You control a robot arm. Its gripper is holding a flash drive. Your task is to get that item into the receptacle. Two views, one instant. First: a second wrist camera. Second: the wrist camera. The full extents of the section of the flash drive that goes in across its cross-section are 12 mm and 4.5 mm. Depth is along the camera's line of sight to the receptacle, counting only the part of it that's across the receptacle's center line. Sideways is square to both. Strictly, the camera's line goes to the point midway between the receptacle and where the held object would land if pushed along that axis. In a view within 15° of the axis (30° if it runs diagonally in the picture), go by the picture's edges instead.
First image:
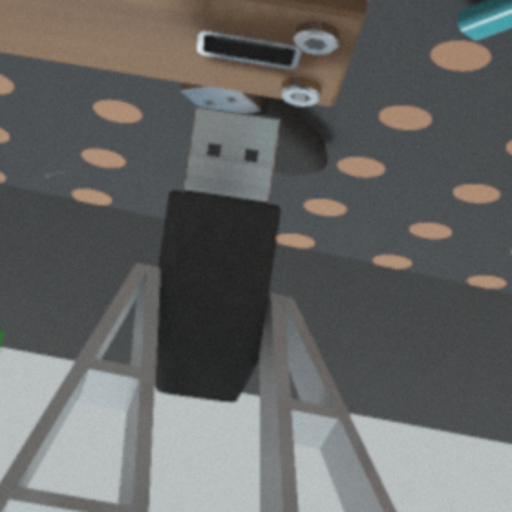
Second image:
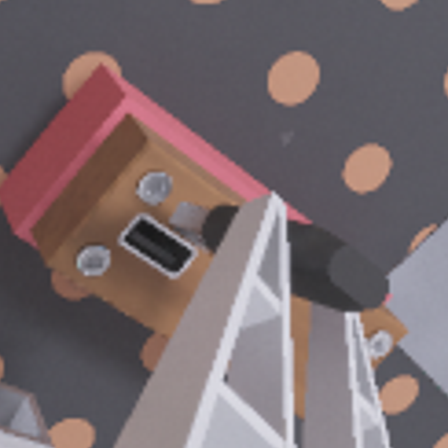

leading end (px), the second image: (198, 231)
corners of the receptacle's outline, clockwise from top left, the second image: (141, 215), (195, 252), (175, 275), (121, 240)
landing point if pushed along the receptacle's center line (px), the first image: (244, 74)

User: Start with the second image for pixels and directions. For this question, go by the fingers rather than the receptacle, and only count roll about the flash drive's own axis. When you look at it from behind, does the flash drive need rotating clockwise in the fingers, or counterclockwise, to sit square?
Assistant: clockwise

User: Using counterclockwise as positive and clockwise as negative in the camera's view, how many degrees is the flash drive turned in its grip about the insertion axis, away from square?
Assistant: +9°

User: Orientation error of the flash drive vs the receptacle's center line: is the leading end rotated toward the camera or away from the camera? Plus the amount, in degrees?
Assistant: 7 degrees away

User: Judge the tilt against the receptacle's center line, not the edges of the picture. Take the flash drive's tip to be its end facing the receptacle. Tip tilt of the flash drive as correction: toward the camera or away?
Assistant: As correction, the tip should be tilted 7° toward the camera.
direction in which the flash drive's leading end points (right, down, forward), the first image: [0.14, -0.99, -0.05]

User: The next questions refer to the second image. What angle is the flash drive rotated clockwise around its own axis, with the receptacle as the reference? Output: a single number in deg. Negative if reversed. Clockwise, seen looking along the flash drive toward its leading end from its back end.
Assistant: 2

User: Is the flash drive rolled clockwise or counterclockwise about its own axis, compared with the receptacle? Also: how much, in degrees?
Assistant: 2 degrees clockwise
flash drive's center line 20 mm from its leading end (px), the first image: (217, 252)

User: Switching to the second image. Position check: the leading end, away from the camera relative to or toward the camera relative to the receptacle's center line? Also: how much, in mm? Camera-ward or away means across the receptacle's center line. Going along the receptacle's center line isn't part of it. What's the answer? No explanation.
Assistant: 2 mm toward
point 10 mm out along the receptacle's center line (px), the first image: (238, 115)
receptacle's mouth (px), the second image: (158, 246)
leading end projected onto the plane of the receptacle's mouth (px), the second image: (186, 214)
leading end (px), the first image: (237, 113)
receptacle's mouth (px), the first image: (248, 50)

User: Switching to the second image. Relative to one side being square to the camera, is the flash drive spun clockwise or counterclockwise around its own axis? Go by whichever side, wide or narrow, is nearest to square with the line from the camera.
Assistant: clockwise
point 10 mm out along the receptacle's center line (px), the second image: (177, 275)
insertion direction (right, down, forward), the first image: [0.14, -0.94, 0.30]
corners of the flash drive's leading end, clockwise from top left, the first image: (196, 106), (280, 118), (277, 121), (195, 108)
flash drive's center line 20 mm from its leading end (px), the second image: (270, 252)

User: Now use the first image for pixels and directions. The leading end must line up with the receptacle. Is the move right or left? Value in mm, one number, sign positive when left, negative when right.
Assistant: 0
